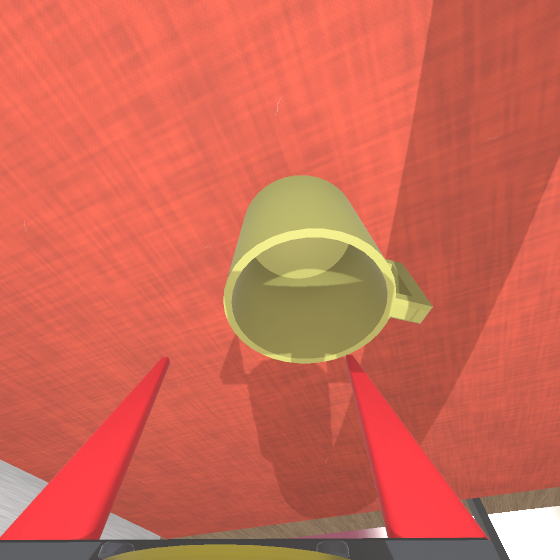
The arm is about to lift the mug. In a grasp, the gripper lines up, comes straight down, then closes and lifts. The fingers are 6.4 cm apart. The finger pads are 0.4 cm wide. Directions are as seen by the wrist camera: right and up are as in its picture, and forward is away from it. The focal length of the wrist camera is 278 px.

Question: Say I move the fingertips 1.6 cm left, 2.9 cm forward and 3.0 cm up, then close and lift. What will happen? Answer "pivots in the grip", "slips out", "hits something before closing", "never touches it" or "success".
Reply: success

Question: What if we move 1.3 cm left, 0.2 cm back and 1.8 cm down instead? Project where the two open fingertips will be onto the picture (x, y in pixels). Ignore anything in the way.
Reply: (131, 412) and (310, 410)

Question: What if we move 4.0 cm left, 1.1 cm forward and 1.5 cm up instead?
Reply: (79, 316) and (238, 313)
